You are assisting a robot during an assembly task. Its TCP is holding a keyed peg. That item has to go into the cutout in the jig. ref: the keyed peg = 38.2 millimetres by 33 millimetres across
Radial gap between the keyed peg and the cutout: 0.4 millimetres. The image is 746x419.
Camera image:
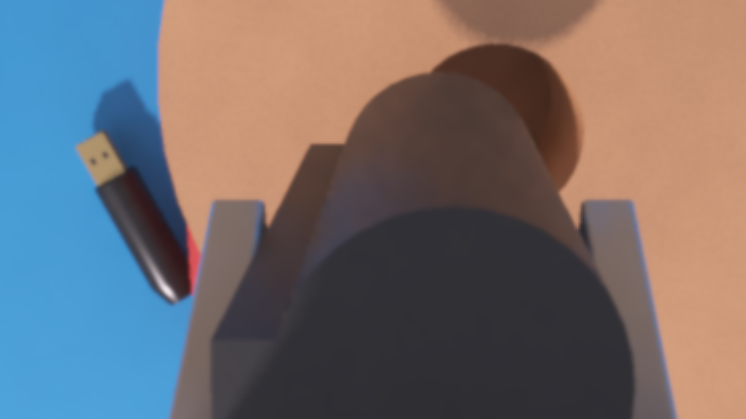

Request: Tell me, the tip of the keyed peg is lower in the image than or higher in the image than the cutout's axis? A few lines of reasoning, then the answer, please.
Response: Tip at (438, 168), cutout at (495, 132)
Gap along the axis ≈ 22.5 mm
Pushed straight in, it lands at (433, 144)
Its miss has a component of 12.0 px toward the bottom of the picture
Scale that way ≈ 5.28 px/mm
Offset = 12.0 / 5.28 = 2.3 mm
=> Lower
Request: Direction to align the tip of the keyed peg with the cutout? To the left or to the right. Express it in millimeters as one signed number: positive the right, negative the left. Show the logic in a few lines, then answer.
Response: Tip at (438, 168), cutout at (495, 132)
Gap along the axis ≈ 22.5 mm
Pushed straight in, it lands at (433, 144)
Its miss has a component of 61.7 px to the left
Scale that way ≈ 5.32 px/mm
Offset = 61.7 / 5.32 = 11.6 mm
=> 11.6
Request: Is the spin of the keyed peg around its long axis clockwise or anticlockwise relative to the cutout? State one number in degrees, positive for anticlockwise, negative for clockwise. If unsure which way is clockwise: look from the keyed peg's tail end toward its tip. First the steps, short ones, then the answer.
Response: Across its tip, its midline runs from (326, 168) to (550, 168)
Matched to the cutout, that would run from (326, 173) to (550, 162)
So it's rolled about 3° clockwise
=> -3
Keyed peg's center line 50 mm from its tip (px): (443, 240)
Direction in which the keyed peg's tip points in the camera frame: [0.00, -0.07, 1.00]
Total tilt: 2°
